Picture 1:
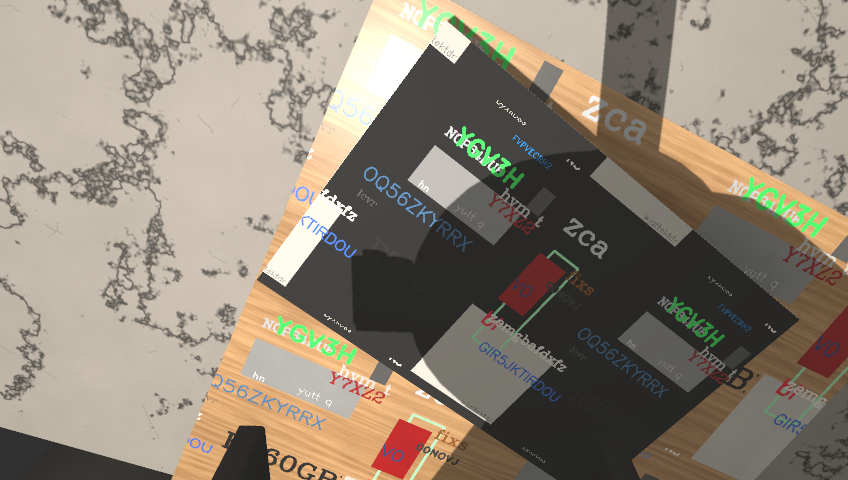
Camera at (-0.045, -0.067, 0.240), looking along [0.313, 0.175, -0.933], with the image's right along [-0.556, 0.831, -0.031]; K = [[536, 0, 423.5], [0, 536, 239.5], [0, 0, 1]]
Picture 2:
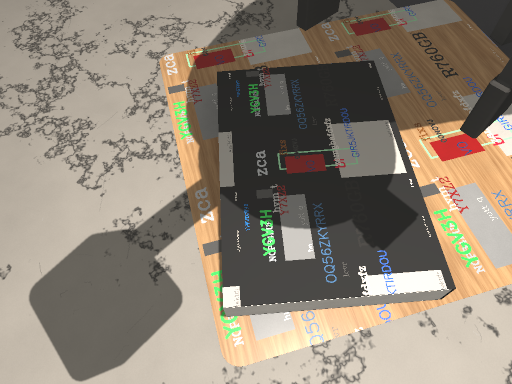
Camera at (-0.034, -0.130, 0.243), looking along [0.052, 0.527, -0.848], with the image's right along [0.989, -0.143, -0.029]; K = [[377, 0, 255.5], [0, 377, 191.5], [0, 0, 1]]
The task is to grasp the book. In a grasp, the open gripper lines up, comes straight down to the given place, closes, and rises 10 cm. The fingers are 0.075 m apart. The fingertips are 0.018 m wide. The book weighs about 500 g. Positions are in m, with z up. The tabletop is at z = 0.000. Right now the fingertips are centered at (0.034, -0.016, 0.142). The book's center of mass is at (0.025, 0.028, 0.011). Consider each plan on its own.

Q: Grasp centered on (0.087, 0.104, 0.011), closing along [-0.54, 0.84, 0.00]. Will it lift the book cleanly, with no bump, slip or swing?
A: No.

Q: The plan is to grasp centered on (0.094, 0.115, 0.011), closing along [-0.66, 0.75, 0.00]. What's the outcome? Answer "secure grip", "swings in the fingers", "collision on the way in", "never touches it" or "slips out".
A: slips out
